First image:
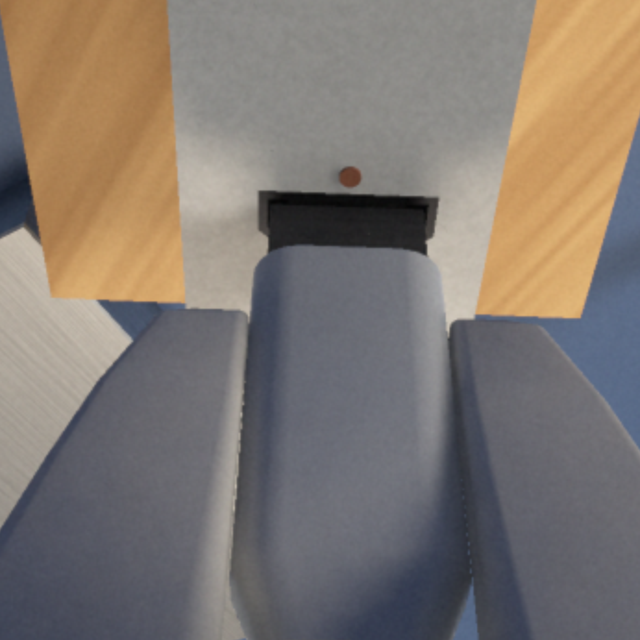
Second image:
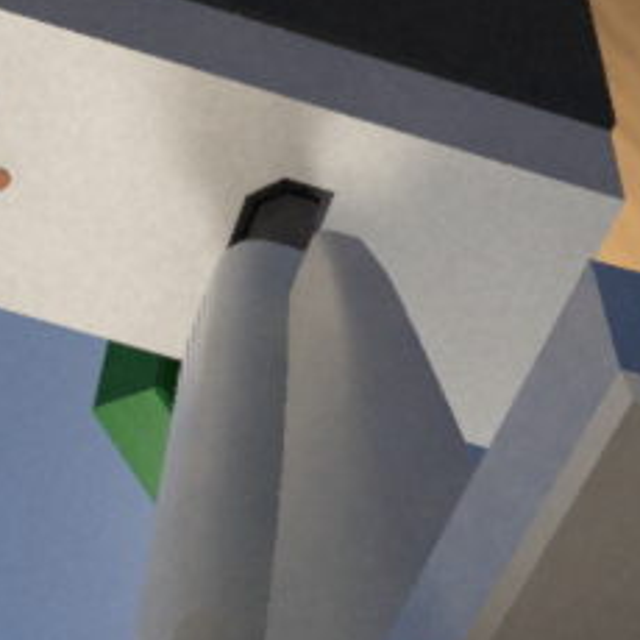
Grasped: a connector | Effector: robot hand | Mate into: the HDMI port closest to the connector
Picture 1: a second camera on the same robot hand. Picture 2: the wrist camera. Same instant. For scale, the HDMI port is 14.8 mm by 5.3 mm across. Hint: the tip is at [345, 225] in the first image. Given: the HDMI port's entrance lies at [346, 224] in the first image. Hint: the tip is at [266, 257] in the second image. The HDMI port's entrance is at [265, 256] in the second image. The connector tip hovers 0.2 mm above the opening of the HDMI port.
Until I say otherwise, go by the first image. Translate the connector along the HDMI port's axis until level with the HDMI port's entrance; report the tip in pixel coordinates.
[345, 223]
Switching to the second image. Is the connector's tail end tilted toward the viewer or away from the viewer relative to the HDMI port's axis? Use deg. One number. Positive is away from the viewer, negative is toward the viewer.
0.1
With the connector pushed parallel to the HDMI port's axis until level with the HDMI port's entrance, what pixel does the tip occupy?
[267, 256]
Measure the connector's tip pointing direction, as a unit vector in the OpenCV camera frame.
[0.09, -0.57, 0.82]
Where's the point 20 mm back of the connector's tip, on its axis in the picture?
[249, 406]
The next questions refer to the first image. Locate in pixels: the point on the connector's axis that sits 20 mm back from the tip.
[347, 379]
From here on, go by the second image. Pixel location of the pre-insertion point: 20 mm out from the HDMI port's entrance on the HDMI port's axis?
[250, 405]
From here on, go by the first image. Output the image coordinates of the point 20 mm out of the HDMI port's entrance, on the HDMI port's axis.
[347, 376]
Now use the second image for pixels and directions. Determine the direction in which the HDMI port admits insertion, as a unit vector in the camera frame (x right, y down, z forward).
[0.08, -0.57, 0.82]
